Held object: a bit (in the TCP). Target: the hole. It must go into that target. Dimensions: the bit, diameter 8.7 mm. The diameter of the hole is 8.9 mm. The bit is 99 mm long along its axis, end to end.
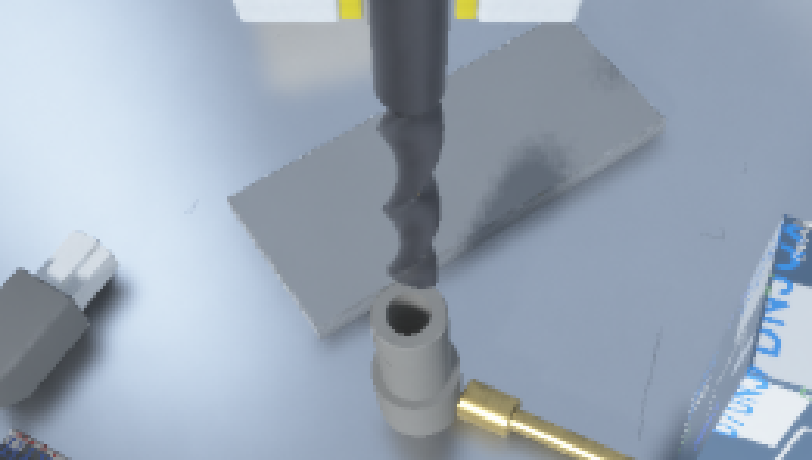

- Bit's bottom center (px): (411,276)
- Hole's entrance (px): (408,313)
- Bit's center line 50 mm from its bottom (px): (410,109)
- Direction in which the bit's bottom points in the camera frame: [-0.03, 0.38, 0.92]
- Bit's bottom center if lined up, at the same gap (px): (400,254)
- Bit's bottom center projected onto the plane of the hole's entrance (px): (418,334)
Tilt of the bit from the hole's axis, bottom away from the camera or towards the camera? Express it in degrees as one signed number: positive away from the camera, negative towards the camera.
4
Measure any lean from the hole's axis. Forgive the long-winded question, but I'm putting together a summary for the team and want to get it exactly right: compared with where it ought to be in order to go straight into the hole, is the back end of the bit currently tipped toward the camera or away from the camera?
Toward
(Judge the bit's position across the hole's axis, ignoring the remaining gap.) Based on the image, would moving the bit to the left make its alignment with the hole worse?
No
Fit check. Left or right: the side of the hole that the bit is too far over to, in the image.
Right
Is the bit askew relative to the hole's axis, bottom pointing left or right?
Left
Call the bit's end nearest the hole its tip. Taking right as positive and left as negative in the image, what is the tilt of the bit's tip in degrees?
-3°
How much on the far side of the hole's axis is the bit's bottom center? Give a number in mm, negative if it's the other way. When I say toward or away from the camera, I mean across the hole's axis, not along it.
-4
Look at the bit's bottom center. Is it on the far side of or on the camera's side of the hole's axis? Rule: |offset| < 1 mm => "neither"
Camera's side
